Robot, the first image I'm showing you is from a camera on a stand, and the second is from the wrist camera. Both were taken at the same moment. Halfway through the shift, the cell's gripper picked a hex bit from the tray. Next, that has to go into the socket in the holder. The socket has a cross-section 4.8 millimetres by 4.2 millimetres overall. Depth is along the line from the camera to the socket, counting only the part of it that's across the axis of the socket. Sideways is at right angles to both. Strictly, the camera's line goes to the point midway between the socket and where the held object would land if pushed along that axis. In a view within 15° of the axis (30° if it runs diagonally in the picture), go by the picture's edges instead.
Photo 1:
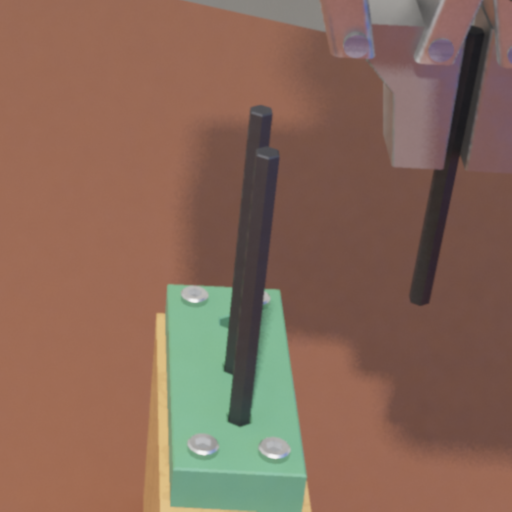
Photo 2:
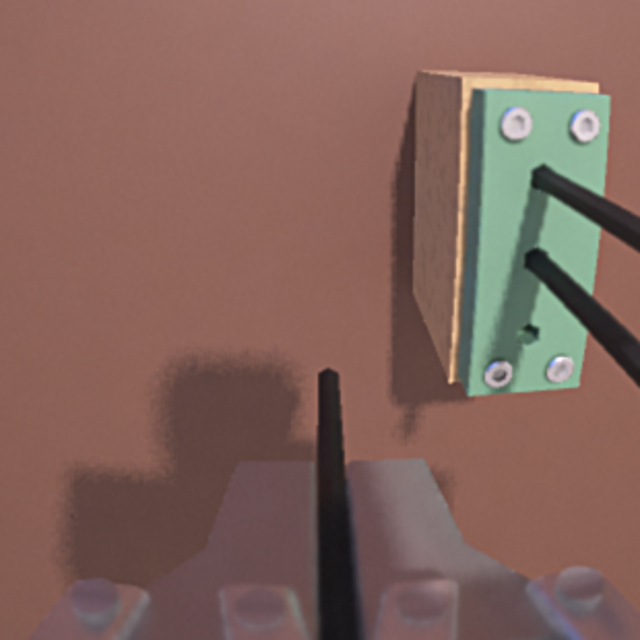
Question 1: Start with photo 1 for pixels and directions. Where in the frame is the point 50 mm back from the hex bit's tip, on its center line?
[461, 89]
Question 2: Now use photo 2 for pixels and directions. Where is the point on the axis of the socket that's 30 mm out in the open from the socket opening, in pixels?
[588, 419]
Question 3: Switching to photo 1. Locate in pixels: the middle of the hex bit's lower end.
[418, 300]
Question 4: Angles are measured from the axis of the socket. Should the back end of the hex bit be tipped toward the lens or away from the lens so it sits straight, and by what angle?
Away from the lens, 2.6°
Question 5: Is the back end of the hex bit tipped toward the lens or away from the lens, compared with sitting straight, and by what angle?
Toward the lens, 2.6°
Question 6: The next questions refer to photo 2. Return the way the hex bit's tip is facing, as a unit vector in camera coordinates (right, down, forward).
[-0.05, -0.25, 0.97]
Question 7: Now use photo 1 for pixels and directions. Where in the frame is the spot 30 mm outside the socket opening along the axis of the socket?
[242, 197]
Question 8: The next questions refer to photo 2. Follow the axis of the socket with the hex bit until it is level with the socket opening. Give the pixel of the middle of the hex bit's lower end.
[327, 366]
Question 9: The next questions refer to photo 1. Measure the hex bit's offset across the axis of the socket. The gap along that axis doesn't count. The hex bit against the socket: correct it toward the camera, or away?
toward the camera
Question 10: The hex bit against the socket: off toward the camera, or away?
away
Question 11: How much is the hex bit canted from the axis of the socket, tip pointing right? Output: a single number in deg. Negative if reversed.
-1.0
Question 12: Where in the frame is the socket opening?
[230, 321]
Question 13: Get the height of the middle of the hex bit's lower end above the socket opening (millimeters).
4.4 mm
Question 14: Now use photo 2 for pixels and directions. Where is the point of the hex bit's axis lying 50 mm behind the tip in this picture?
[335, 576]
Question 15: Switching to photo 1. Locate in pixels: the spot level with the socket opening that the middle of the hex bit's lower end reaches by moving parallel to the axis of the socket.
[415, 317]
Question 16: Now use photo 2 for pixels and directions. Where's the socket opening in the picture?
[528, 335]
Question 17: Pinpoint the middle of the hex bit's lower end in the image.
[328, 377]
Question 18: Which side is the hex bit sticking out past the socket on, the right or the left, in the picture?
left
